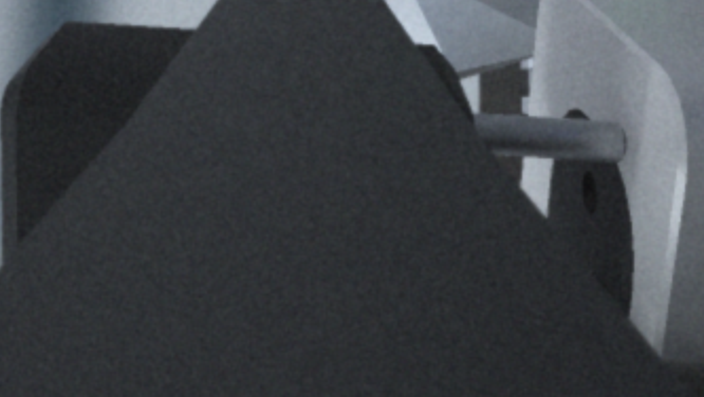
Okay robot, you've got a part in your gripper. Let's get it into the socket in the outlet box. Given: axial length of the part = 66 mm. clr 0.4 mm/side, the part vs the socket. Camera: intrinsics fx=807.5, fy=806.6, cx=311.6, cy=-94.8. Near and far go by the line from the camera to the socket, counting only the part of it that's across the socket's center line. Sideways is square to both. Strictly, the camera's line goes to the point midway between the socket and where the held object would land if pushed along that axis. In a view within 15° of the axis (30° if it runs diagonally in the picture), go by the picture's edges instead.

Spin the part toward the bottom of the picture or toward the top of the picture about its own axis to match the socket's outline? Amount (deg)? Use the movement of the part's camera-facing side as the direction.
up, 2°
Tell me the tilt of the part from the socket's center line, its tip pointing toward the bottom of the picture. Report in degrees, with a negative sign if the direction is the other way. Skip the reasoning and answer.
+1
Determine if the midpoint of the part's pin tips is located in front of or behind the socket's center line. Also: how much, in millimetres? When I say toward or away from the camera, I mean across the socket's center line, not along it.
in front, 12.0 mm
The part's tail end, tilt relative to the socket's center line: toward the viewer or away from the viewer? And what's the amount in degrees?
toward, 1°
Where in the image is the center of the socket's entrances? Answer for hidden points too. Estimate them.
x=581, y=262
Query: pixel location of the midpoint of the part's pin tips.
x=607, y=218
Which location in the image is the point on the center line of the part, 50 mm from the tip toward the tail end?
x=166, y=191
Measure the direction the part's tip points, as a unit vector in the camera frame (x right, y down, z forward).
[1.00, 0.07, 0.02]
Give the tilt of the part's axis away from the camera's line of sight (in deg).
69°
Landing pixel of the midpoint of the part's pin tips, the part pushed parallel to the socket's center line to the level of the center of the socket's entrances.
x=612, y=218
